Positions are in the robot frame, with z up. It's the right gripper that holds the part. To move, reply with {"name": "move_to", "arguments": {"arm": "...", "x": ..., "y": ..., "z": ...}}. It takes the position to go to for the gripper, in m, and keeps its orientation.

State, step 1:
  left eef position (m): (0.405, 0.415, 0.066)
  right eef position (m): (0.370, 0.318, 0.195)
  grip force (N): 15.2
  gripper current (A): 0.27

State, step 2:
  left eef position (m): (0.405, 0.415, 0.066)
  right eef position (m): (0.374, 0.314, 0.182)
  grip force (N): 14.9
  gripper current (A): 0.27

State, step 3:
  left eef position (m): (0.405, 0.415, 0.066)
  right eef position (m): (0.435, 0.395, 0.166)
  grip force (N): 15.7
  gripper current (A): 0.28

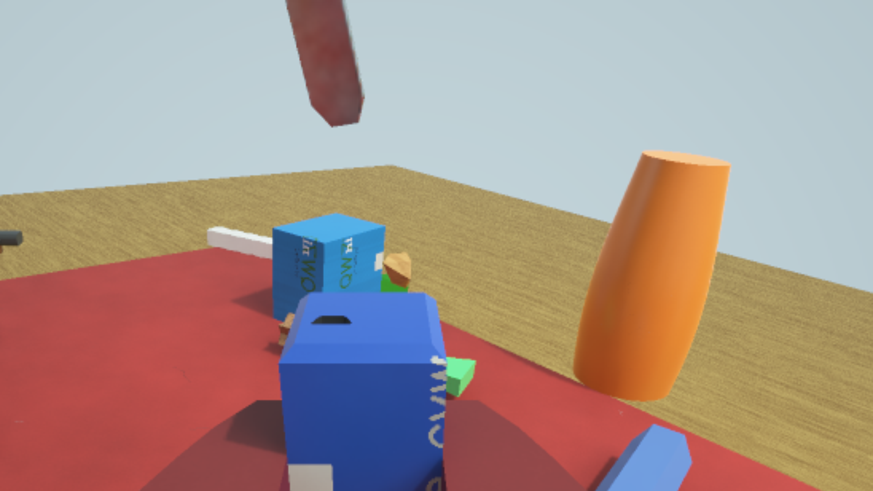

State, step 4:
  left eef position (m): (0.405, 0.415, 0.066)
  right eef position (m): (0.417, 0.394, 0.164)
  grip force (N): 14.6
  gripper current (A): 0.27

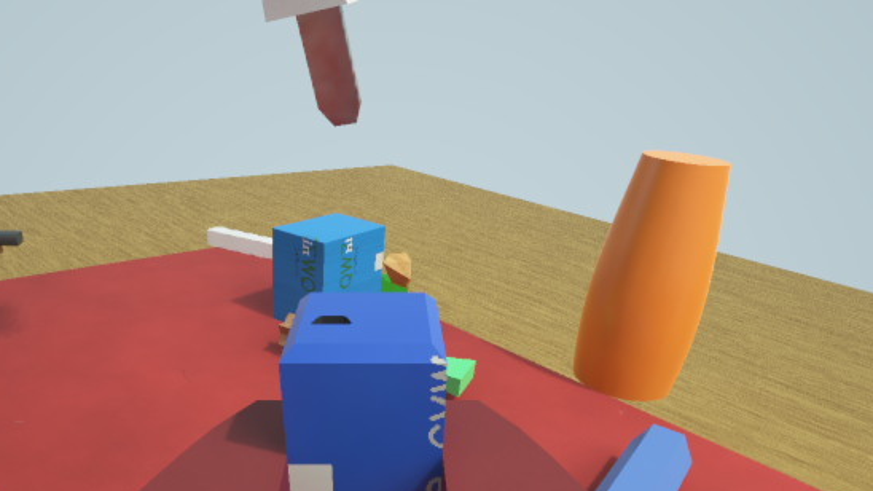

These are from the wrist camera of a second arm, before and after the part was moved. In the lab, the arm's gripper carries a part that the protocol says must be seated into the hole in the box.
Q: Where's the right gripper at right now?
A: (0.417, 0.394, 0.164)
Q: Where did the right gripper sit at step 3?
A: (0.435, 0.395, 0.166)
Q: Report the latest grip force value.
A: 14.6 N
